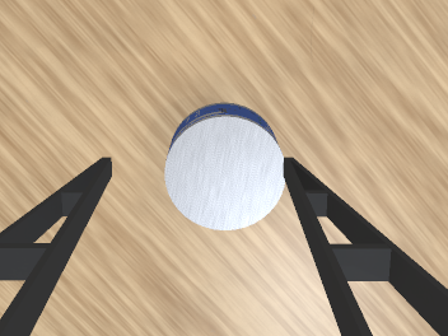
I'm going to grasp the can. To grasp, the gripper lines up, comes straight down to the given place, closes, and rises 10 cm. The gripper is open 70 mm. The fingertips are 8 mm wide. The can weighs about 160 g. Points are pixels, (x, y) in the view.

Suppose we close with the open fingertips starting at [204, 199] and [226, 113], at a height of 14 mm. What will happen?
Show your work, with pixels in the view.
Way in: a finger hits the can at [197, 217].
Answer: A finger hits the can on the way in.
